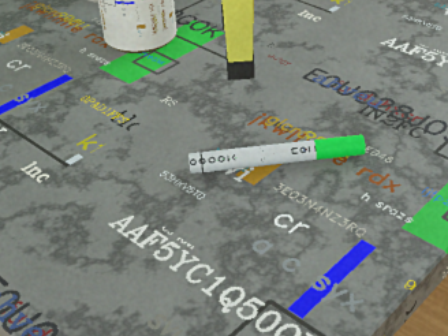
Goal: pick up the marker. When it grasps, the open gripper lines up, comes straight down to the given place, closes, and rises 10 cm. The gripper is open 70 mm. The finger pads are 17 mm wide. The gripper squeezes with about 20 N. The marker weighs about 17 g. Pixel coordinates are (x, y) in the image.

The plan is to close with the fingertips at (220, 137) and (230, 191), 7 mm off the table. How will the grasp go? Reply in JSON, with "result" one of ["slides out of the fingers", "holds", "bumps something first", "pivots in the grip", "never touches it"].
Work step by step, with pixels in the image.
Way in: clear.
The fingers overlap it by 9 mm from their tips.
Width at the pads: 16 mm
Once gripped, the pads press on it head-on.
Weight: about 17 g
Center of mass: (277, 153), 43 mm horizontally from the middle of where it's gripped
The pads can hold that.
Answer: {"result": "holds"}
